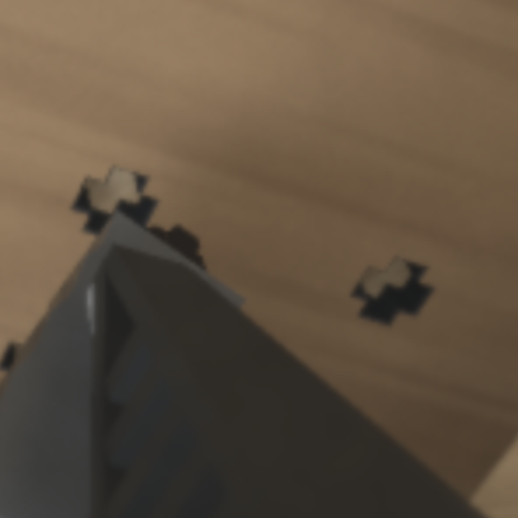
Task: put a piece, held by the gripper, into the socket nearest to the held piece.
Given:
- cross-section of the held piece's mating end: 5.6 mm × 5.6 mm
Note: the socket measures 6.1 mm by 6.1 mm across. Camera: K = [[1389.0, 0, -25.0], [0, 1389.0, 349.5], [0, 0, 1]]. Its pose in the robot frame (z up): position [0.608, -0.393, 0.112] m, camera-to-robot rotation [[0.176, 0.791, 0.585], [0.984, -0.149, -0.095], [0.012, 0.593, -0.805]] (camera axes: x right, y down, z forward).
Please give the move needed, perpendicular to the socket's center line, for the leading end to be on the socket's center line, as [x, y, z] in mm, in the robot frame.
[4.5, -3.4, 0.0]
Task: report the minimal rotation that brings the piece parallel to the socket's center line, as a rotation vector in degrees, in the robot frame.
[-25, 0, 0]
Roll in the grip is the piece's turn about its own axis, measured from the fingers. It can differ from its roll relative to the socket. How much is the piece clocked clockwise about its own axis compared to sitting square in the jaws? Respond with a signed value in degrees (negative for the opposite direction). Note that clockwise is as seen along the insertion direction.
7
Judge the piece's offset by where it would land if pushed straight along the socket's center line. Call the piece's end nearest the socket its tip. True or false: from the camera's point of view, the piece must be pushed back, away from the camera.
True
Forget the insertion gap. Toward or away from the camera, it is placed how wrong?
Too much toward the camera
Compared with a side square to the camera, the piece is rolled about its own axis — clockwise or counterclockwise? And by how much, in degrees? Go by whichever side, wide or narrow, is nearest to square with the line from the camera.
7° clockwise
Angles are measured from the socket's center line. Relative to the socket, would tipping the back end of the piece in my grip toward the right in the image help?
Yes
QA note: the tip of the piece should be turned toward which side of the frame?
Left
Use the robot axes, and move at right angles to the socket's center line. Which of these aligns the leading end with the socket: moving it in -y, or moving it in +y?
-y
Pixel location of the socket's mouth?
[115, 204]
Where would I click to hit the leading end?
[174, 248]
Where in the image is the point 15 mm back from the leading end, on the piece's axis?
[101, 376]
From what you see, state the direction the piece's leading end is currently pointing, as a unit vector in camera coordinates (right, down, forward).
[0.41, -0.60, 0.69]
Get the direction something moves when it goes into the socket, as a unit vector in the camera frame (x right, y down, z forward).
[-0.01, -0.59, 0.81]
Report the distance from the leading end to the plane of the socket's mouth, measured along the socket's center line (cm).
1.46
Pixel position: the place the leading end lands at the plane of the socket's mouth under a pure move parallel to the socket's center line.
[151, 149]
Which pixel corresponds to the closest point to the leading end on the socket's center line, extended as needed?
[133, 306]
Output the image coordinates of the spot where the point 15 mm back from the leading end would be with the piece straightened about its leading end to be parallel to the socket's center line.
[205, 376]
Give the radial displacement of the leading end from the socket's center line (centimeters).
0.56
